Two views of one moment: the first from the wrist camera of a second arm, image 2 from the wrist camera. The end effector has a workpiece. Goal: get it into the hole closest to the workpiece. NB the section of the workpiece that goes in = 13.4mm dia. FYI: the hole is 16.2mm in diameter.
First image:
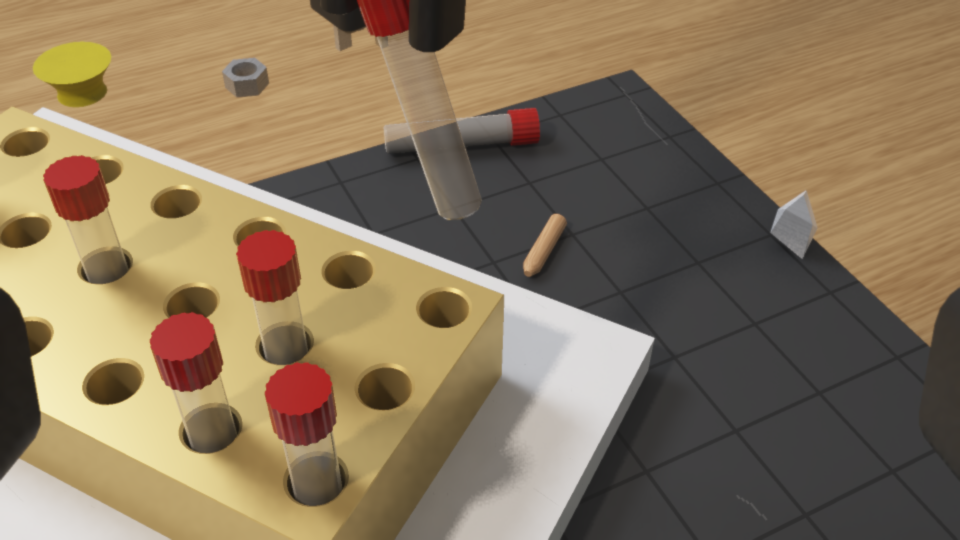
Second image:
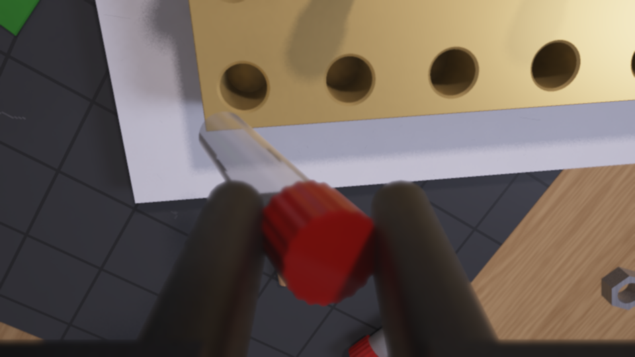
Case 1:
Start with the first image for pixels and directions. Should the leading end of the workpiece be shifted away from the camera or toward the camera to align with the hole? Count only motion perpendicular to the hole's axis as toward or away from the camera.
Toward

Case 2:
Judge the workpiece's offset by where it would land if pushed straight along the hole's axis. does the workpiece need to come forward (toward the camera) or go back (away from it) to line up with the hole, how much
forward, 2.2 mm

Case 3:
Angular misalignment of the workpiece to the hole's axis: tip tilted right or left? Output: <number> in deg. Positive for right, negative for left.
15

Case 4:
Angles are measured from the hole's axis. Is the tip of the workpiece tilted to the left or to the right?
The tip is tilted to the right.
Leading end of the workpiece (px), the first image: (460, 208)
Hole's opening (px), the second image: (243, 87)
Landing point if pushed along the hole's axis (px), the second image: (233, 102)
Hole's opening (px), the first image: (444, 307)
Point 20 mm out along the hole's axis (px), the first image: (442, 263)

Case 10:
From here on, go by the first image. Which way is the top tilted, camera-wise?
Away from the camera.

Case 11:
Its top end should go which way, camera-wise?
Toward the camera.
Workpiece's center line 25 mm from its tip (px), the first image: (436, 135)
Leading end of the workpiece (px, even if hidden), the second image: (222, 134)
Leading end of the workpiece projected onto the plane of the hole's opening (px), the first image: (461, 302)
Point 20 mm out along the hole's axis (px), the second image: (239, 100)

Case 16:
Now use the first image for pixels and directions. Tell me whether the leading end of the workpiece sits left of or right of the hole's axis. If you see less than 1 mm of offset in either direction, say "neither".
Right
